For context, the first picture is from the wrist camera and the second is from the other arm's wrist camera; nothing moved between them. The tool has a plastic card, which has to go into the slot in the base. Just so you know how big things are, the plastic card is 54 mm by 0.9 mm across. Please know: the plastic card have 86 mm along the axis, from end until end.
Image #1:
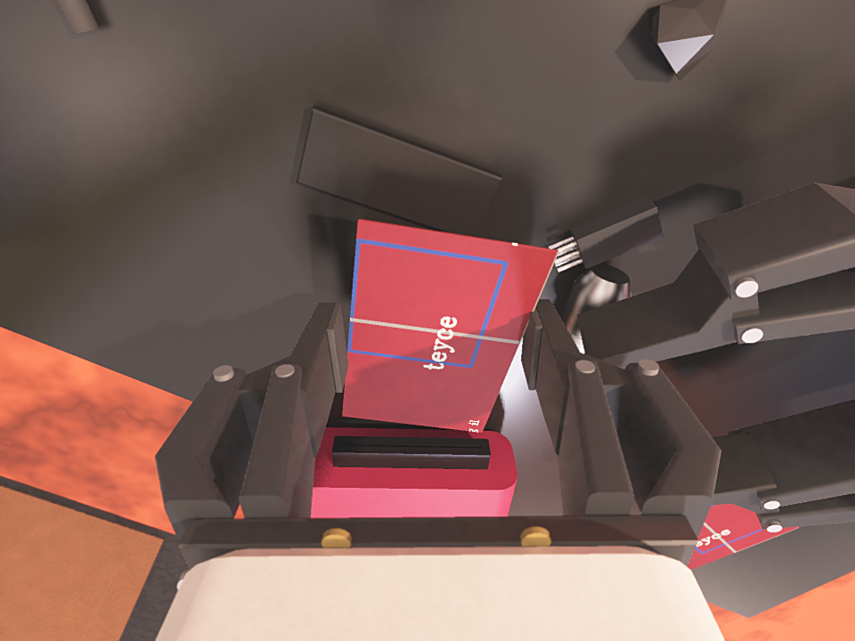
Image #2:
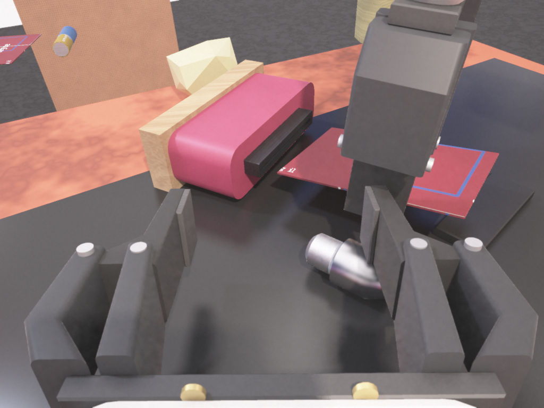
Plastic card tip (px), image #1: (413, 423)
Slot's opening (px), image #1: (412, 445)
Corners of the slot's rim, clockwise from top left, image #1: (344, 442), (478, 445), (479, 448), (343, 445)
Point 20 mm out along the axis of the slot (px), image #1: (413, 409)
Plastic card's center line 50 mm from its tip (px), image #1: (436, 331)
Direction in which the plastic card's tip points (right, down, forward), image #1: [-0.17, 0.72, 0.67]
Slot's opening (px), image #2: (288, 141)
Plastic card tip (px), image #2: (306, 148)
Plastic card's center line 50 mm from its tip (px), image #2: (398, 166)
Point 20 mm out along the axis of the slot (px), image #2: (323, 150)
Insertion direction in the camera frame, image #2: [-0.88, -0.28, 0.39]
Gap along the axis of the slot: 10.5 mm
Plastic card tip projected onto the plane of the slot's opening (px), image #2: (288, 144)
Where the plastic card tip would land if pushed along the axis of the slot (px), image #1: (412, 442)
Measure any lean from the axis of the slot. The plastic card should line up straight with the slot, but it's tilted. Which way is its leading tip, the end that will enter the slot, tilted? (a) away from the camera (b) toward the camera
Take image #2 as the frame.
a
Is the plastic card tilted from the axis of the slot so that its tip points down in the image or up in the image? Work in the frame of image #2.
Down
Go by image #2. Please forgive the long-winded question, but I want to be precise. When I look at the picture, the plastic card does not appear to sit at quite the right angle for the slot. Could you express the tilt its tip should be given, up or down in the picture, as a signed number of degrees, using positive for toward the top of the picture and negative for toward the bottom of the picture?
+3°
